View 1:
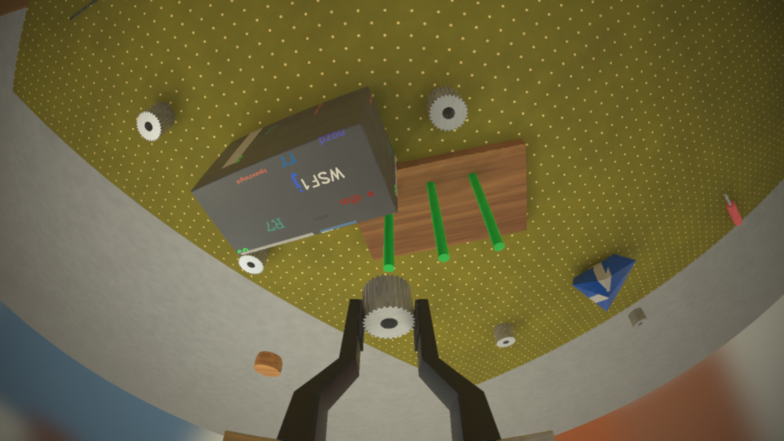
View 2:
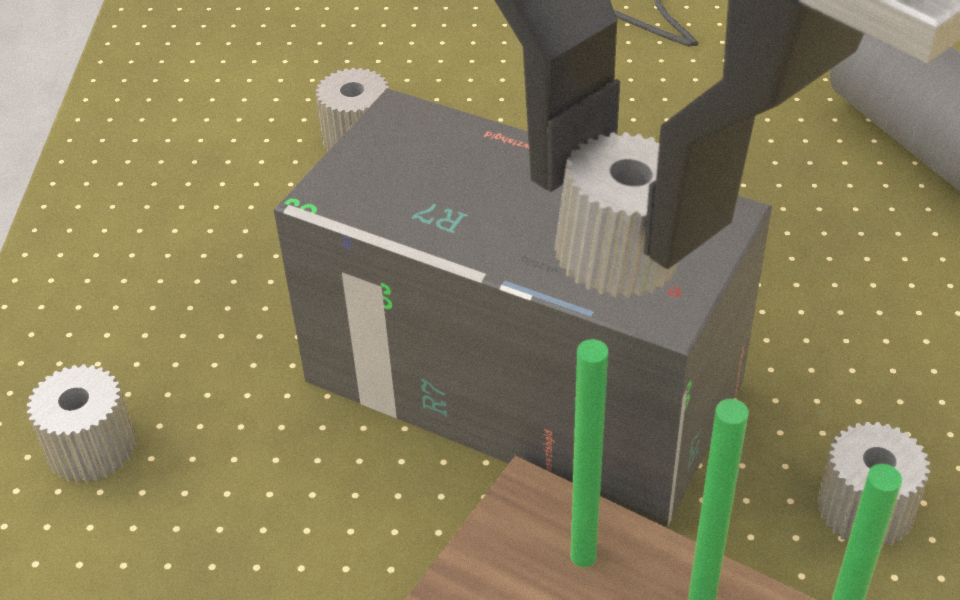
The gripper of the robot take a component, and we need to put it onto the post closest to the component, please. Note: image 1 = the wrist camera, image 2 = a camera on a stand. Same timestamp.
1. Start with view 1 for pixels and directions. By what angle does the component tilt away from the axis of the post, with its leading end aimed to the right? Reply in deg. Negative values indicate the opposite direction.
-3
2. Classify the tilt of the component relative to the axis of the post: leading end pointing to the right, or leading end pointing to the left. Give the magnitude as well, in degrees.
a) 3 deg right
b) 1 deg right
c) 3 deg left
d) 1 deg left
c
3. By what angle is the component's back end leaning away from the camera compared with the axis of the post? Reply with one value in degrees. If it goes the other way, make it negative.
-5
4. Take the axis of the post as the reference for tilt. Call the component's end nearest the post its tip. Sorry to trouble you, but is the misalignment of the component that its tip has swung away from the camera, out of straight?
Yes
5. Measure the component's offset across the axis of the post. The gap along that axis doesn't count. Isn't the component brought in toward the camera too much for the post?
Yes
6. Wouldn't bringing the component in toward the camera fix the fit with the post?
No
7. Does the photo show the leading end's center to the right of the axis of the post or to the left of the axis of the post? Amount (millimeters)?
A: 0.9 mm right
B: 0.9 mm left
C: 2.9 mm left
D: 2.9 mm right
B
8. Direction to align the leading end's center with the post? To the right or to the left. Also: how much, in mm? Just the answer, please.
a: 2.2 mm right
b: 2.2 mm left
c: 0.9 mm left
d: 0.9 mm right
d
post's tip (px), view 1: (388, 268)
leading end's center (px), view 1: (386, 291)
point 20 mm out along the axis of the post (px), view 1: (388, 299)
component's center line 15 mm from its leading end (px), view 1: (388, 316)
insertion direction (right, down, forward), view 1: [0.00, -0.62, 0.78]
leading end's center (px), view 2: (616, 253)
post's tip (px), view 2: (592, 350)
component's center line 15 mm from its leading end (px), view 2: (627, 189)
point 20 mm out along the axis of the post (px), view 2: (596, 274)
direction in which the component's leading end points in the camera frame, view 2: [-0.07, 0.71, 0.70]
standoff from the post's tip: 20.4 mm
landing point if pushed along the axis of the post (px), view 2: (611, 331)
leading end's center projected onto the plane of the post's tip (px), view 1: (387, 259)
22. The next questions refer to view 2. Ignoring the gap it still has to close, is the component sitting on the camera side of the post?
No
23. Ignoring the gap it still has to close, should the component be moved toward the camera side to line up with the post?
Yes
